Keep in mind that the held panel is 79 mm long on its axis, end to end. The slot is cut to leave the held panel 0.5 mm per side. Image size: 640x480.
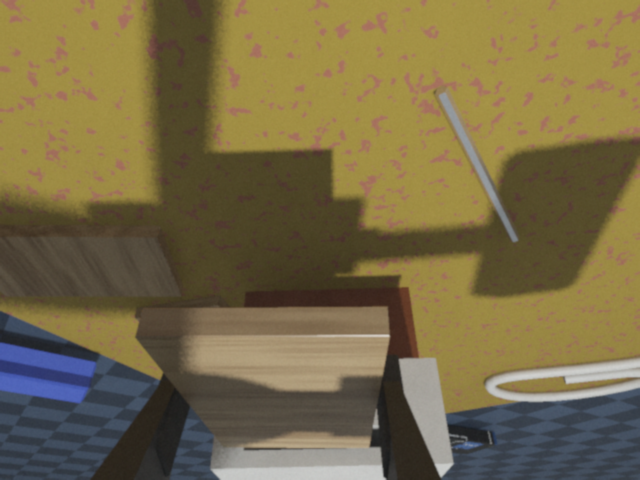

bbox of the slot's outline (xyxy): [243, 424, 389, 450]
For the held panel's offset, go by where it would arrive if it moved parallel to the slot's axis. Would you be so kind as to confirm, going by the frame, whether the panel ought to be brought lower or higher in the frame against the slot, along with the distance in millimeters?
Higher, 1 mm
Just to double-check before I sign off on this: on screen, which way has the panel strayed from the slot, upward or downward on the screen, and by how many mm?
Downward, 1 mm
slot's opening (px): (316, 437)
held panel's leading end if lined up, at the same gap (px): (316, 435)
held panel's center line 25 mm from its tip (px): (289, 413)
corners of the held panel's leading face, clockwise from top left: (226, 428), (368, 428), (368, 448), (223, 447)
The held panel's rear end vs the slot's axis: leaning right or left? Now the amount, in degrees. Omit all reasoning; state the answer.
0°
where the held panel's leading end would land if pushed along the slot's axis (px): (296, 440)
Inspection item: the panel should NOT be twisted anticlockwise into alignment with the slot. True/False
False
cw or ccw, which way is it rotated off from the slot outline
cw
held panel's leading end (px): (296, 437)
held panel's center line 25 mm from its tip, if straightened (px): (290, 413)
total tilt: 0°
